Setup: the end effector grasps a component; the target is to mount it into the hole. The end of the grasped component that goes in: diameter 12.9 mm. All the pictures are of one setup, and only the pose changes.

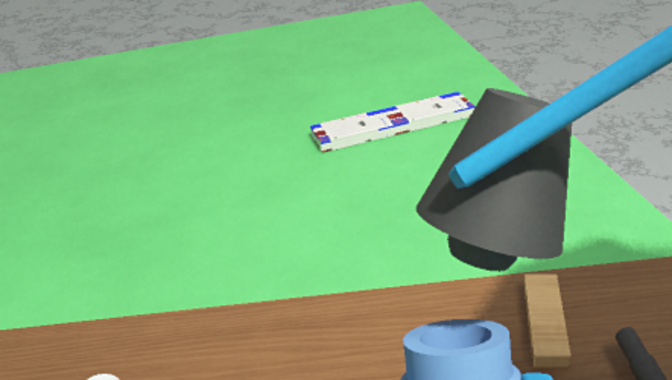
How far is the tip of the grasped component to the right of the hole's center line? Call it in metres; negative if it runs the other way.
0.0053
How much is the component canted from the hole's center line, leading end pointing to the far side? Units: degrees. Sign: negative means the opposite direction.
5
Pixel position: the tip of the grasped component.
(478, 258)
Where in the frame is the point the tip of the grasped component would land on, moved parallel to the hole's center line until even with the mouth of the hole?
(484, 331)

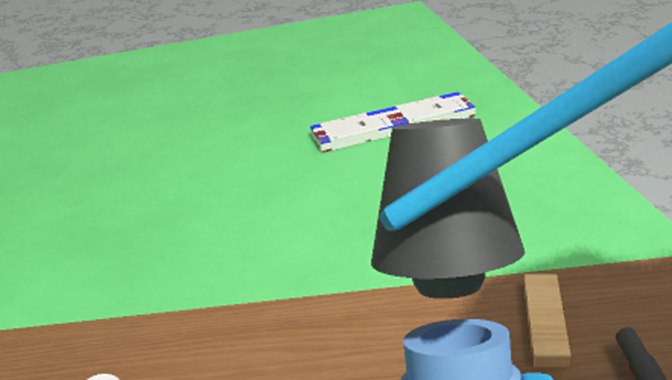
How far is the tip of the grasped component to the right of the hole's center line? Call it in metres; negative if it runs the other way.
-0.0003
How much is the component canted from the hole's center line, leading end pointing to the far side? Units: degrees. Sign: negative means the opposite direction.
1
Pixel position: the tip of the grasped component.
(449, 288)
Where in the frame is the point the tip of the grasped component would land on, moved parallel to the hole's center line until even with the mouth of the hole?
(454, 340)

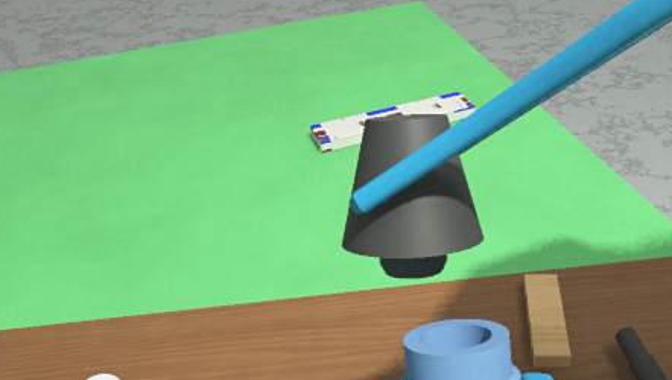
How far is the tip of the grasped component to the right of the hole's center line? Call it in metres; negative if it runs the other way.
-0.0066
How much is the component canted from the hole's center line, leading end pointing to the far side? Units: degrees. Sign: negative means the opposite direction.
1
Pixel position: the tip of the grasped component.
(413, 271)
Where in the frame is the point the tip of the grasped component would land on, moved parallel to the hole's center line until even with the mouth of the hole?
(419, 324)

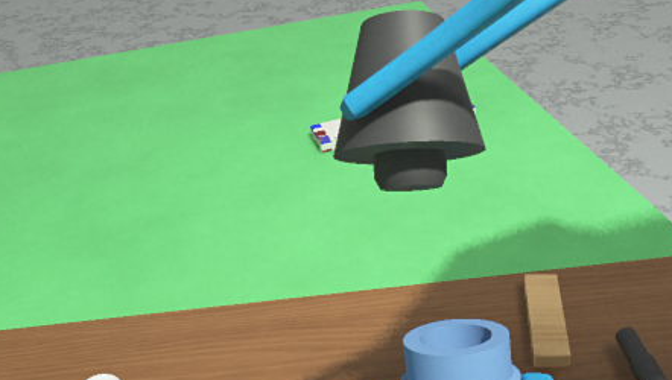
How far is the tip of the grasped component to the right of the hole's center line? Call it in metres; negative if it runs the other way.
-0.0055
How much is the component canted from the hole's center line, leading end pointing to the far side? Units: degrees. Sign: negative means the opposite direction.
-14
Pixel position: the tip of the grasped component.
(411, 188)
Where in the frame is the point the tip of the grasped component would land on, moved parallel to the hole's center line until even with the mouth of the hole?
(425, 336)

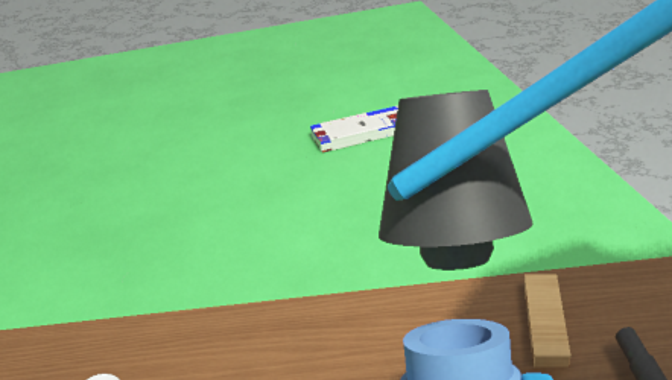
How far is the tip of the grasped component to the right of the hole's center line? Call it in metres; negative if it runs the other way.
0.0015
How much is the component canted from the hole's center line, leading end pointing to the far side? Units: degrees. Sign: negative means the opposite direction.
0
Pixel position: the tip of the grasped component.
(457, 262)
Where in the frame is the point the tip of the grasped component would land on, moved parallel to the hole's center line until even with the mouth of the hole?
(464, 338)

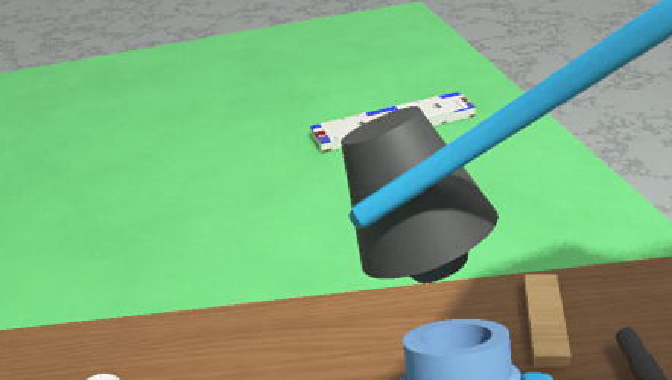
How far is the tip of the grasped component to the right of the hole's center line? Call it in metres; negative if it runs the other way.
-0.0017
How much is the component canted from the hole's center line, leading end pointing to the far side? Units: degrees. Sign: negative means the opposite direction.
10
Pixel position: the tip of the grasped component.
(440, 267)
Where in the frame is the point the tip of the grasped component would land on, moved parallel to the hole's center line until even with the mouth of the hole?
(445, 326)

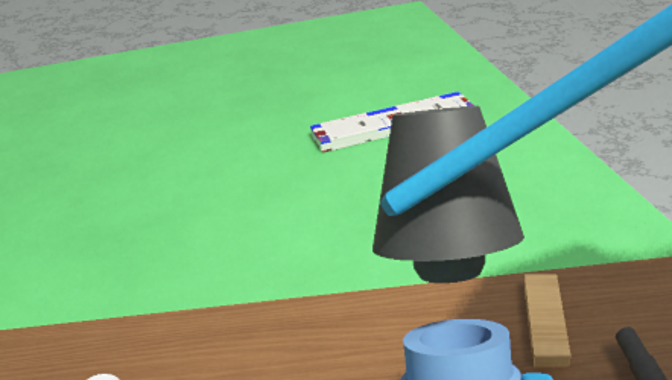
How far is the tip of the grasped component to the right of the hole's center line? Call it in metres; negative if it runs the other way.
0.0000
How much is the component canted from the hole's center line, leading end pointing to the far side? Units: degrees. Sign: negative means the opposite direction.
0
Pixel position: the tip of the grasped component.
(450, 274)
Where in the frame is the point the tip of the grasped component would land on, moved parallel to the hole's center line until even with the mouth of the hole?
(455, 336)

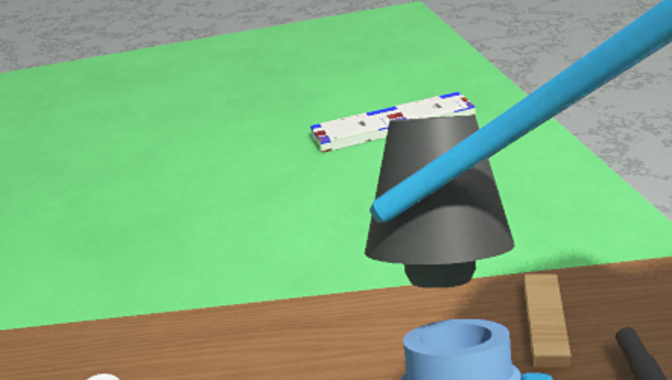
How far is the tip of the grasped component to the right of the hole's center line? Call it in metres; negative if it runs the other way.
-0.0018
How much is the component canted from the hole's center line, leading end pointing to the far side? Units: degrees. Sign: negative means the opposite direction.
-2
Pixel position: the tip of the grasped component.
(440, 280)
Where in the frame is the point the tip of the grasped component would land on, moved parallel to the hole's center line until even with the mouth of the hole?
(445, 334)
